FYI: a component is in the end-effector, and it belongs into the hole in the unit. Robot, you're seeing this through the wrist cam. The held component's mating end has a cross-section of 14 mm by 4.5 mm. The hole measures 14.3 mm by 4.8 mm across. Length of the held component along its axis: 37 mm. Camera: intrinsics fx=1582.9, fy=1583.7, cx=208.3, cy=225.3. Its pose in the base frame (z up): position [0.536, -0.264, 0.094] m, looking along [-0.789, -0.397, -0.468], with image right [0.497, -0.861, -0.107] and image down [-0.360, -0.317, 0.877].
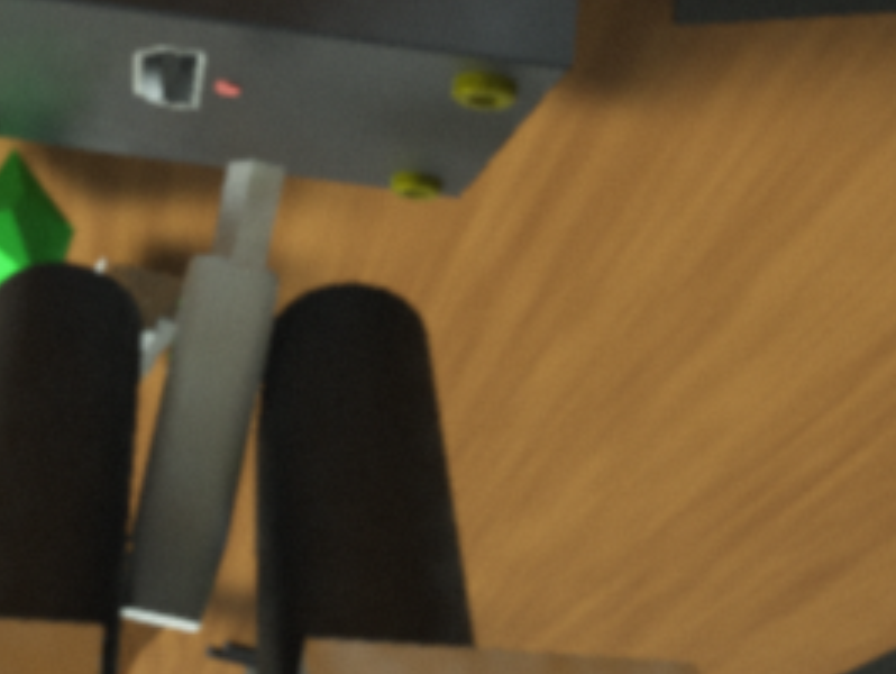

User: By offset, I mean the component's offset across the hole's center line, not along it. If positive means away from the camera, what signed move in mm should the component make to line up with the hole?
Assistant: -2.1 mm
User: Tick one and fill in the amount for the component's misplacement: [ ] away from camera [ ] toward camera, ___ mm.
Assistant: Away from camera, 2.1 mm
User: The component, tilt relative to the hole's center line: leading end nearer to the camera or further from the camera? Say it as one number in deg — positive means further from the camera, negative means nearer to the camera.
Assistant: 3
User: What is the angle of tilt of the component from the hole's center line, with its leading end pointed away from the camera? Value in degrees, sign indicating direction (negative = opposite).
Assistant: 3
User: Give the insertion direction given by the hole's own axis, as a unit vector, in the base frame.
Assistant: [0.23, 0.11, -0.97]
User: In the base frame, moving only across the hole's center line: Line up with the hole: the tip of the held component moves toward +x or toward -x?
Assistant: -x
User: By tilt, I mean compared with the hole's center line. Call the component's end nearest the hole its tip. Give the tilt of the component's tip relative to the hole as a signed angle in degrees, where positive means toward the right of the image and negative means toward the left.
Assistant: +5°
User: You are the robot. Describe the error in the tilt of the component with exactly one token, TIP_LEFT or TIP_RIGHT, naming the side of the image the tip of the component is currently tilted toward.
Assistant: TIP_RIGHT
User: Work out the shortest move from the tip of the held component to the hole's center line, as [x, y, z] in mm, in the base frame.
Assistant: [-1.8, 8.3, 0.5]
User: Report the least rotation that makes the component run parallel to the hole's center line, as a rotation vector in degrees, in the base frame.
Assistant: [6, -1, 1]
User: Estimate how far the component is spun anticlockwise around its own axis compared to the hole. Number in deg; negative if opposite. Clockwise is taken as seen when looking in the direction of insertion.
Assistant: 0
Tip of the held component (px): (252, 184)
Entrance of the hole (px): (167, 77)
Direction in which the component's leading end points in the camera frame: [0.20, -0.94, 0.28]
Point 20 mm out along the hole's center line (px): (136, 307)
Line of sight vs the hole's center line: 72°
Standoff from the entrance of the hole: 7.8 mm
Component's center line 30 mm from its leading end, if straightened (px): (208, 540)
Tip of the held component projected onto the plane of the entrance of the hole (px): (262, 97)
